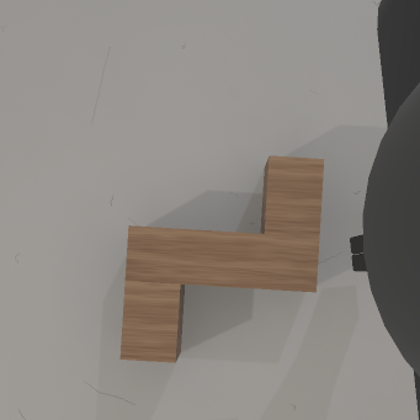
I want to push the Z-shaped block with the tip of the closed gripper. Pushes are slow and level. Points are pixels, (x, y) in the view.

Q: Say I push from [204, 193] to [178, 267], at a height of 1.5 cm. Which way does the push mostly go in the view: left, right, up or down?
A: down

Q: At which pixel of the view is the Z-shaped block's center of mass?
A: [222, 259]

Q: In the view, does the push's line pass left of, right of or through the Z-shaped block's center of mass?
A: Left of it

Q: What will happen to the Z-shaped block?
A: It slides, and turns counterclockwise by about 20° (seen from above).
